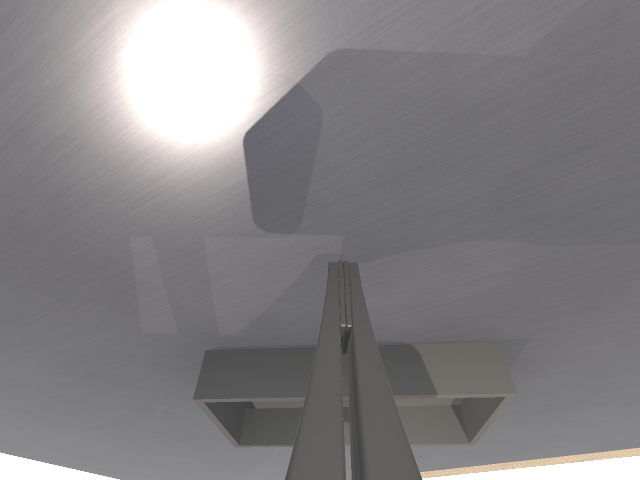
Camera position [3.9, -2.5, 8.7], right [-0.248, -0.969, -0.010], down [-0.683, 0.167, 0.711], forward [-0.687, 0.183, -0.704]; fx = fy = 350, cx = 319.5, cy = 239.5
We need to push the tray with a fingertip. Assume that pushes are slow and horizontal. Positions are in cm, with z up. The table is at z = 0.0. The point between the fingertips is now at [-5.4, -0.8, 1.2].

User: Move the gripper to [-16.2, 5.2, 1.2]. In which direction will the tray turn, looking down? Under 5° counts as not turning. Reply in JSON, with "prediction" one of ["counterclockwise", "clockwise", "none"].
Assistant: {"prediction": "counterclockwise"}

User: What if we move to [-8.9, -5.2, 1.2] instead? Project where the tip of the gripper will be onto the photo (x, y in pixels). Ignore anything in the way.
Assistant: [470, 314]
